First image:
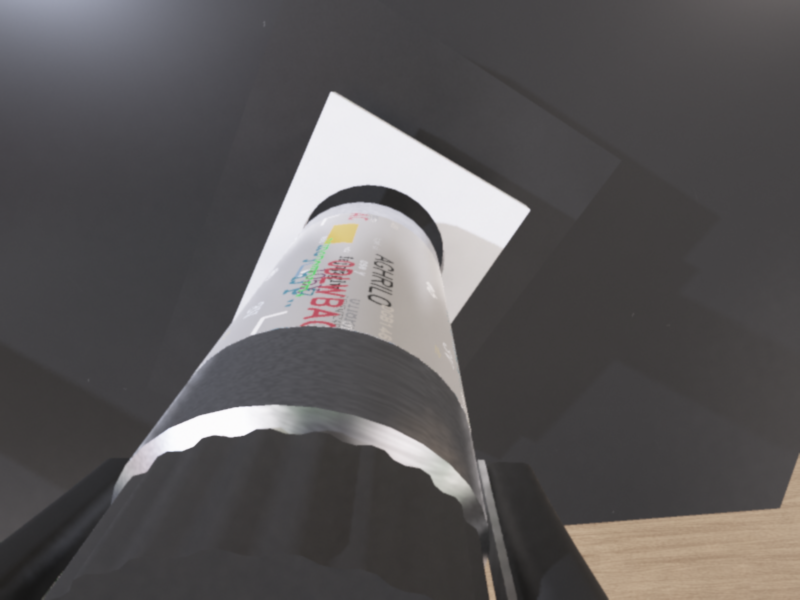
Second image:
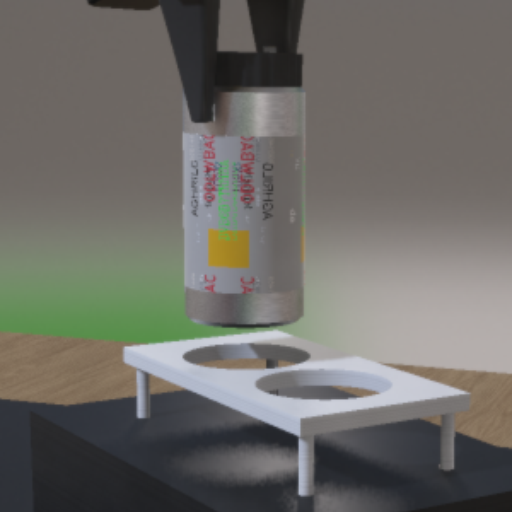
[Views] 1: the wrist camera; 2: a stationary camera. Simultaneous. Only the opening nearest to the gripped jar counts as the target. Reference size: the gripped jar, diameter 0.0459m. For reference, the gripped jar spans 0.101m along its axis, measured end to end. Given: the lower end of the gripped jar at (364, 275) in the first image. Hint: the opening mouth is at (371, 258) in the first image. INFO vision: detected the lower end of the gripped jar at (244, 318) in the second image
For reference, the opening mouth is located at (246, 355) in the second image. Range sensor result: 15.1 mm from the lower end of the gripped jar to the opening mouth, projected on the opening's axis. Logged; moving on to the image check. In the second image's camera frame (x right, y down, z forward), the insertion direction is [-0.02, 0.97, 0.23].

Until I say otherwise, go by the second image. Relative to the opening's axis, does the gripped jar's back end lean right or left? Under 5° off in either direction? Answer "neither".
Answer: neither
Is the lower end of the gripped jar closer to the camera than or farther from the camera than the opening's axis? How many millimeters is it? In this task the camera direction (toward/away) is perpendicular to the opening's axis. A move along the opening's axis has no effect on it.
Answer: Closer, 0.5 mm
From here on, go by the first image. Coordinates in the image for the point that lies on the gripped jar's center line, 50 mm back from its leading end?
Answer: (343, 371)
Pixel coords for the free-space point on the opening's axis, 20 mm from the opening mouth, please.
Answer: (366, 282)
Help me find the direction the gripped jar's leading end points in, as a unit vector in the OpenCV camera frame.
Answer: [0.01, -0.44, 0.90]
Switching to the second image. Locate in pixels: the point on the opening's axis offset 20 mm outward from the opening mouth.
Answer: (246, 305)
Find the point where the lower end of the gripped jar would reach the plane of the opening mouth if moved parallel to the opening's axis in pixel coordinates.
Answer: (245, 356)
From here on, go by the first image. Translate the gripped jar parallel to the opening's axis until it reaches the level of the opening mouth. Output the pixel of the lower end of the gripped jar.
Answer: (369, 257)
